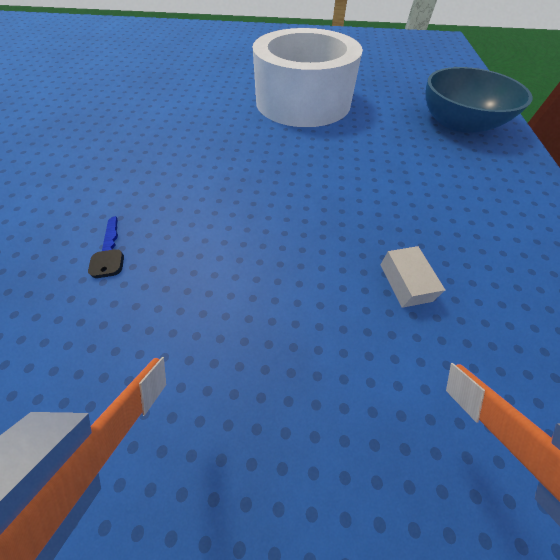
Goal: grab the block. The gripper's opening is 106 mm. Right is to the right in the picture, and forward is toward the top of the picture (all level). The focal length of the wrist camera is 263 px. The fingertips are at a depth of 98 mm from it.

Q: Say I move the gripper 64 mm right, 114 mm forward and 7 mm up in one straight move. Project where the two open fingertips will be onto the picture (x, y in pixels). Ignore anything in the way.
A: [316, 166] and [498, 169]

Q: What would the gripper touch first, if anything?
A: Nothing

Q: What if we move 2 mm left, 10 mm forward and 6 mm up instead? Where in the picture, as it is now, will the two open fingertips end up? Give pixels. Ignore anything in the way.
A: [159, 341] and [442, 346]
